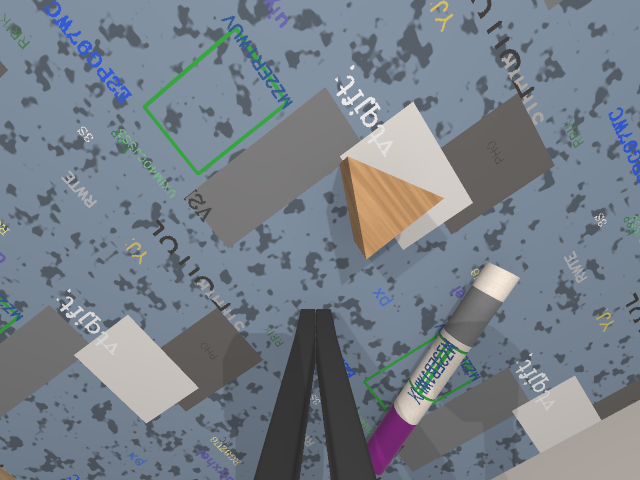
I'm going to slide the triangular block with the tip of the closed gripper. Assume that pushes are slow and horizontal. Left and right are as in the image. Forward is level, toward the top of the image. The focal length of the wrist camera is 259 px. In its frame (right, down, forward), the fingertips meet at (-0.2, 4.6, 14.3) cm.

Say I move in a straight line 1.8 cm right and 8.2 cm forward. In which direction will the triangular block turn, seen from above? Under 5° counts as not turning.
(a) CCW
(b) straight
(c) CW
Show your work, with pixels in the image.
The push goes from (315, 322) to (352, 168).
In the image, it goes mostly up.
The center of mass is at (376, 203). Projected to the push's height, it's at (371, 201).
The push's line passes left of the center of mass.
Pushing up, left of the center of mass, turns it clockwise.
Answer: c

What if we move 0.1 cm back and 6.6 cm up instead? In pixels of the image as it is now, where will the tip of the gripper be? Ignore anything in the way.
(315, 440)

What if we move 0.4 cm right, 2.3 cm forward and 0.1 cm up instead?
(322, 283)
